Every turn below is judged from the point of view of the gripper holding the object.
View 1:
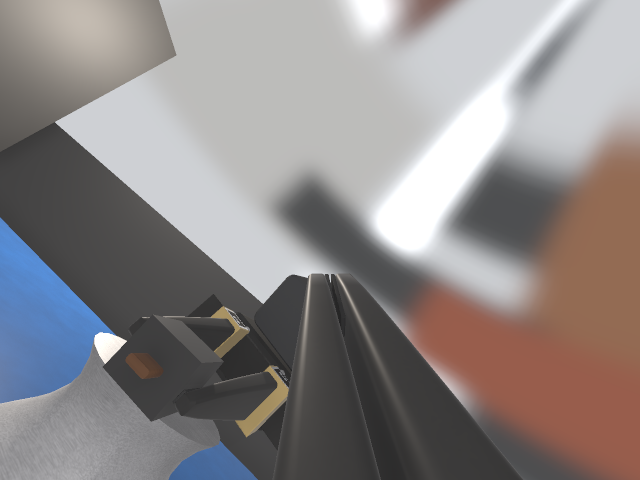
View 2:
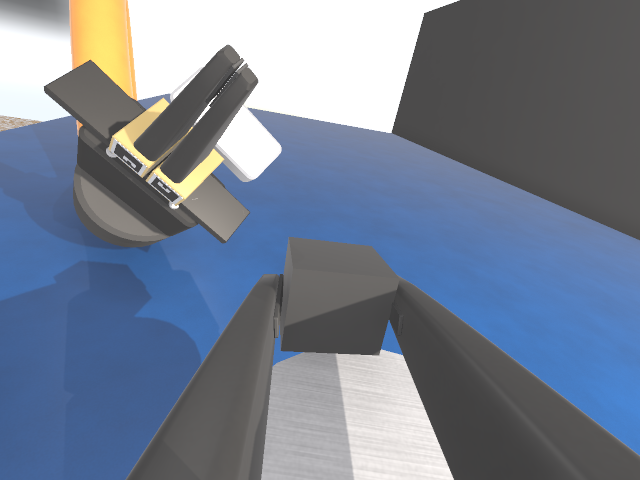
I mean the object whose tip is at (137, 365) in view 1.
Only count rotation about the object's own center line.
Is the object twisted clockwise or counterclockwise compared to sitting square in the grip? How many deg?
8° clockwise

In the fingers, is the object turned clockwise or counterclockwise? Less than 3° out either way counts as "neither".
Clockwise
